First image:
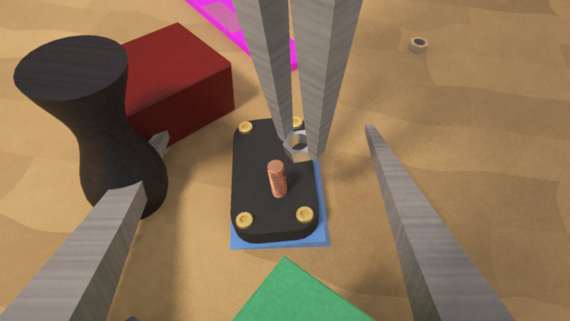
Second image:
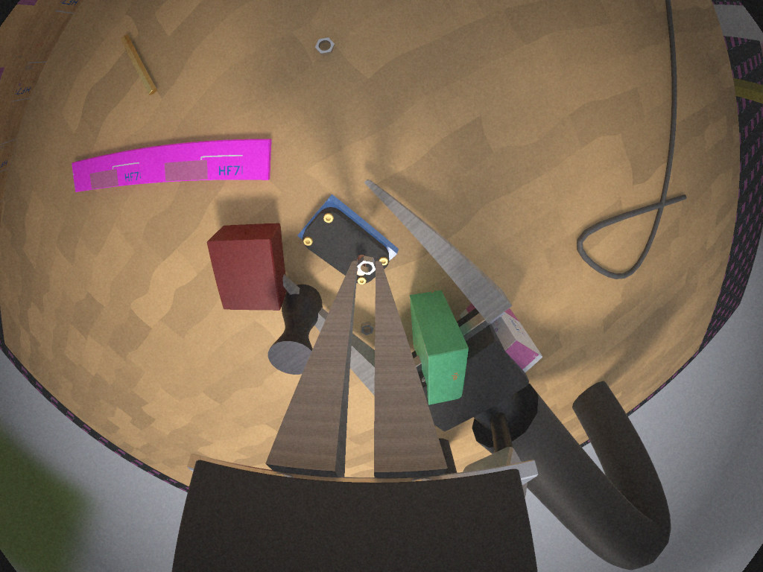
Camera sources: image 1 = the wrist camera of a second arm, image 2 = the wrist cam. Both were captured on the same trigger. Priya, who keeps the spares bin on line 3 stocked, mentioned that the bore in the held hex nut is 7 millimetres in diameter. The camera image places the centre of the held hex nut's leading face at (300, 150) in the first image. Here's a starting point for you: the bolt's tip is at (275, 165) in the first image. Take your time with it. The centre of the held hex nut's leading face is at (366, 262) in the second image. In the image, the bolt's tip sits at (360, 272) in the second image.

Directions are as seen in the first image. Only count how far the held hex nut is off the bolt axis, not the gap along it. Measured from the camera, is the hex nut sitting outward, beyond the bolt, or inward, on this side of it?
Outward

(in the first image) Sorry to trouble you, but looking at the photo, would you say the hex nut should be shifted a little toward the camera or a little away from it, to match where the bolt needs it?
toward

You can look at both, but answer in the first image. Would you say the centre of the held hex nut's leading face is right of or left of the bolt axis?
Right

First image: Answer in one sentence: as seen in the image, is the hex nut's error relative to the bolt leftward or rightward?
Its error is rightward.

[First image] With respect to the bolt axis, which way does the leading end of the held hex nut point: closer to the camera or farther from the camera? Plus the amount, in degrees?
Farther, 3 degrees
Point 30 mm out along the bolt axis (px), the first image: (264, 101)
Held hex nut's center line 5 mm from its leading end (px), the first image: (298, 142)
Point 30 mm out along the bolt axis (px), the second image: (358, 304)
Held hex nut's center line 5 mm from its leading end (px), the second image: (366, 267)
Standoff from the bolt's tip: 2.9 mm
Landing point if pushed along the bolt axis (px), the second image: (367, 259)
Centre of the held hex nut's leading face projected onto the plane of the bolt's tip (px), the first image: (301, 156)
